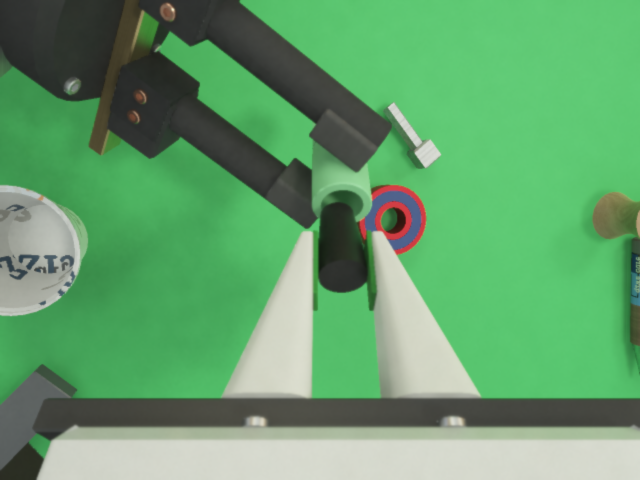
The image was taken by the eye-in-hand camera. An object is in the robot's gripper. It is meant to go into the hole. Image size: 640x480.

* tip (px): [336, 215]
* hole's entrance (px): [342, 205]
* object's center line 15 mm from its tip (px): [340, 251]
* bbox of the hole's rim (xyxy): [320, 189, 363, 220]
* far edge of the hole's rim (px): [342, 220]
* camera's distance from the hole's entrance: 12.6 cm
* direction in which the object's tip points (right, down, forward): [-0.04, -0.70, 0.71]
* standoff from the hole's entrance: 1.3 mm
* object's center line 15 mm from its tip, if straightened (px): [338, 254]
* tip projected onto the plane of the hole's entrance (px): [336, 211]

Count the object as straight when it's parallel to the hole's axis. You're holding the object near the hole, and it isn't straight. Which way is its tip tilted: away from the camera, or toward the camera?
away

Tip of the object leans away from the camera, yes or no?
Yes

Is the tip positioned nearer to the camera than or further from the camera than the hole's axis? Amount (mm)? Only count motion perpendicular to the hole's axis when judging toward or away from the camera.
2.4 mm further

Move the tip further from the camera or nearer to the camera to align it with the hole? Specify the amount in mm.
2.4 mm nearer
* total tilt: 5 degrees
